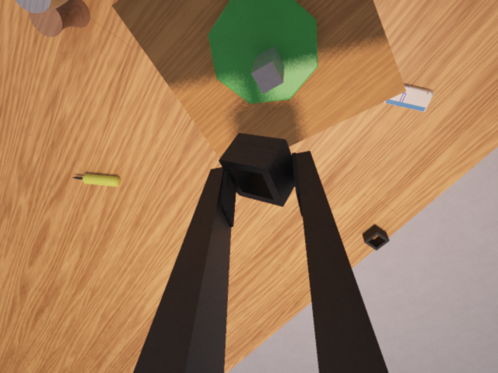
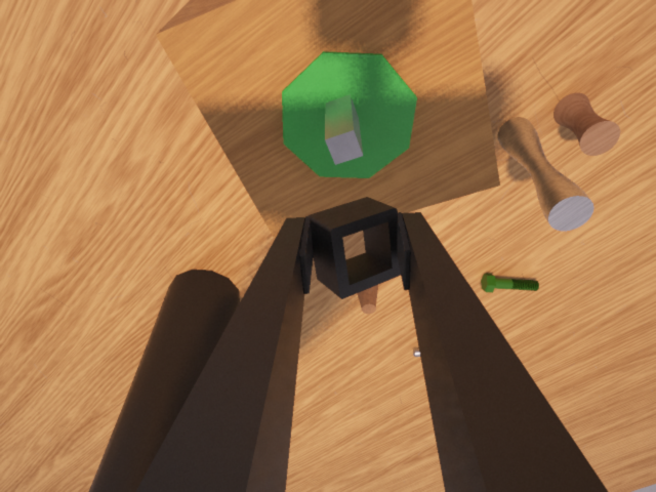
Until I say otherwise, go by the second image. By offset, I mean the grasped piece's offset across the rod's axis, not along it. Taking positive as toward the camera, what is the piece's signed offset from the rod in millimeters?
+8.4 mm
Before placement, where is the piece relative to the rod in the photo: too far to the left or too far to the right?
It's too far to the left.
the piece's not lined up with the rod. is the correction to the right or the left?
to the right
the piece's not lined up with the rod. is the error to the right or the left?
to the left
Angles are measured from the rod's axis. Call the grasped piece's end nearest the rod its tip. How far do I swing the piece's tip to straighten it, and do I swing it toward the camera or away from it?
18°, toward the camera
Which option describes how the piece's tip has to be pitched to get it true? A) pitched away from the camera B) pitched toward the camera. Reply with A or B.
B
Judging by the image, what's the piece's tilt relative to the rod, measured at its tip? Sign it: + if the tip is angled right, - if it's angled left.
-29°
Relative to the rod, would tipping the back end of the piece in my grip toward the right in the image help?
No
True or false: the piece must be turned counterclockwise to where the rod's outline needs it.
True
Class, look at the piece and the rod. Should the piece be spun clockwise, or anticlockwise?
anticlockwise
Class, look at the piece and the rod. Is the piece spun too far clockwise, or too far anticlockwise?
clockwise
